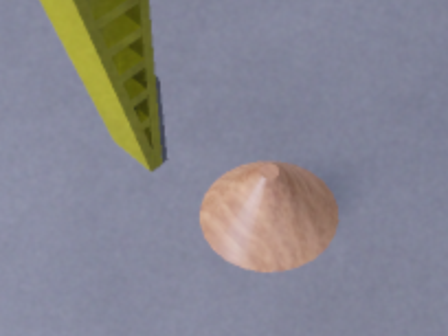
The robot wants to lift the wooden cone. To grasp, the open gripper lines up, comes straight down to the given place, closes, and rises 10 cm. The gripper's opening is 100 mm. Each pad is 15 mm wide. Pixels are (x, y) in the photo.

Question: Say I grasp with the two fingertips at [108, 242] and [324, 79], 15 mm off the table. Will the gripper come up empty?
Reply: Yes.
